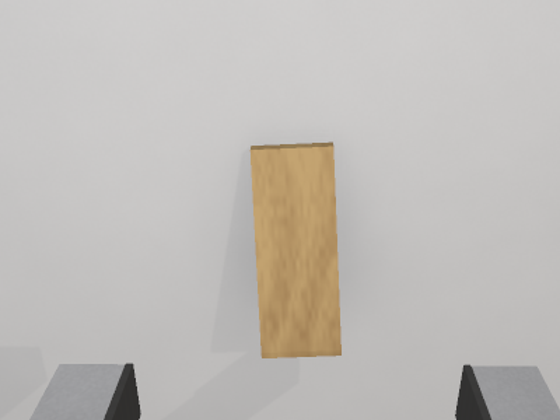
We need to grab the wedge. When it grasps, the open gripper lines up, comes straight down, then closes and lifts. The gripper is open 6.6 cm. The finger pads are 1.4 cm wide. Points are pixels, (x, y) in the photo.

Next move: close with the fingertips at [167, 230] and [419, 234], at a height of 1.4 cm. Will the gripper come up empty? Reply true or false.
true
